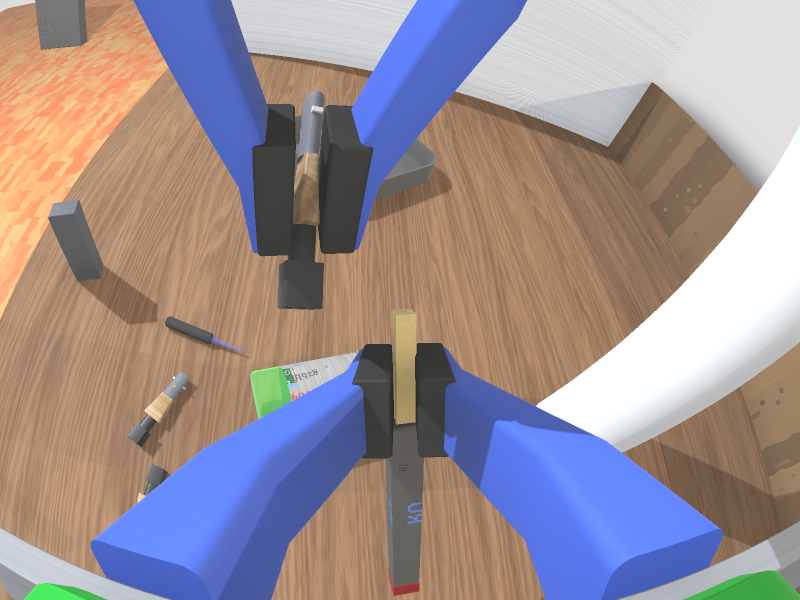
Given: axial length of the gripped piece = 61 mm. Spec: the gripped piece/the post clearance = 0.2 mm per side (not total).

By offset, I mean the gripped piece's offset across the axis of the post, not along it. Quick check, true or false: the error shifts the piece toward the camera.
True
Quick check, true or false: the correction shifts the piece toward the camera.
False
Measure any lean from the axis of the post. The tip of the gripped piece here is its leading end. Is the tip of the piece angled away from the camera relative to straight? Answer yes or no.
no
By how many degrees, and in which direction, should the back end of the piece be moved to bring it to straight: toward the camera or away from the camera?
17°, toward the camera
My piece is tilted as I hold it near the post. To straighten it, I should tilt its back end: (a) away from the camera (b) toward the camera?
b
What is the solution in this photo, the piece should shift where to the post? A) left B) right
B
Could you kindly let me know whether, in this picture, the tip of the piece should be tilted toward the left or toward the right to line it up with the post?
The tip should be tilted toward the right.
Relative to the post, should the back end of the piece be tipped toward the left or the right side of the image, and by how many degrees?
Toward the left side, 3 degrees
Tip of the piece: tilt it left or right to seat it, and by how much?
Right by 3°
